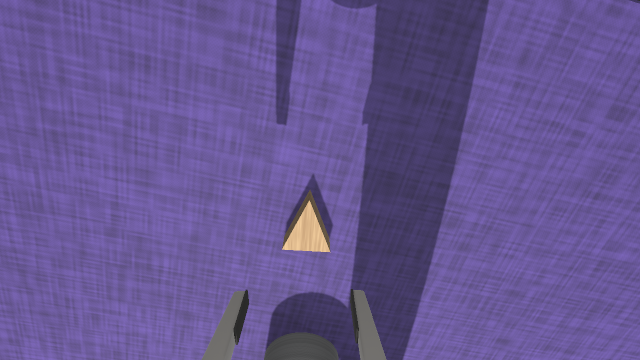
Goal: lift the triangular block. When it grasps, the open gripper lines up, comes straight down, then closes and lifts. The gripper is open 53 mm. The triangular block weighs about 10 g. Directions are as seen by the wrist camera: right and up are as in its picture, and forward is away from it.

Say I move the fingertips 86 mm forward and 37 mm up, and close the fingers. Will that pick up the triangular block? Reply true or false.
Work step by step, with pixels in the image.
Open fingertips: [274, 209] and [339, 208]
Their height above the table: 5 mm
Way in: clear.
The fingers overlap it by 15 mm from their tips.
Width at the pads: 16 mm
Once gripped, the pads press on it about 25° from head-on.
Weight: about 10 g
Center of mass: [307, 228], 15 mm horizontally from the middle of where it's gripped
The pads can hold that.
Answer: true

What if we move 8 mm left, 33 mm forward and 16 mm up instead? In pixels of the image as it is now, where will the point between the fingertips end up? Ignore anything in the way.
[291, 250]

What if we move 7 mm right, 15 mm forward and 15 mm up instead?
[313, 259]
